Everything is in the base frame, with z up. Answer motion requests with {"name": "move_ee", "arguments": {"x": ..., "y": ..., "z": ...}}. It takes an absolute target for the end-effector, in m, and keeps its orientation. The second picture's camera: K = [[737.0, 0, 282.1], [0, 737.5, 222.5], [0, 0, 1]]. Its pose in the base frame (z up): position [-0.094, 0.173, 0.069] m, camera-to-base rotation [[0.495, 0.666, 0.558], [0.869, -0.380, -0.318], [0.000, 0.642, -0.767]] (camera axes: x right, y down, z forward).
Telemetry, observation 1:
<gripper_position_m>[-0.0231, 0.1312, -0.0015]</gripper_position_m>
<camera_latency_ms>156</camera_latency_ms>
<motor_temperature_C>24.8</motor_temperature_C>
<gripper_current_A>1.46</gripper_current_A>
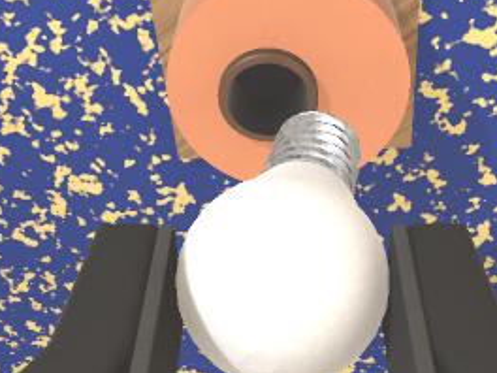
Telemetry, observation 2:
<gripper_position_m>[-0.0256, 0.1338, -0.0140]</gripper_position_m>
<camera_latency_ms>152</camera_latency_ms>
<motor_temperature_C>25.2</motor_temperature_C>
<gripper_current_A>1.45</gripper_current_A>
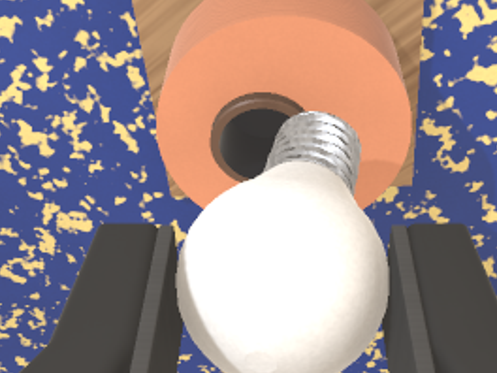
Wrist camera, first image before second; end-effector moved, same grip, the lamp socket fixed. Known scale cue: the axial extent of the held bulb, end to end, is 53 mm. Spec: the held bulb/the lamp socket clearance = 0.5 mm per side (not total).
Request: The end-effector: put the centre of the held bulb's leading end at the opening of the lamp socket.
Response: {"name": "move_ee", "arguments": {"x": -0.0250, "y": 0.1209, "z": -0.0244}}

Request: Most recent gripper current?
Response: 1.45 A
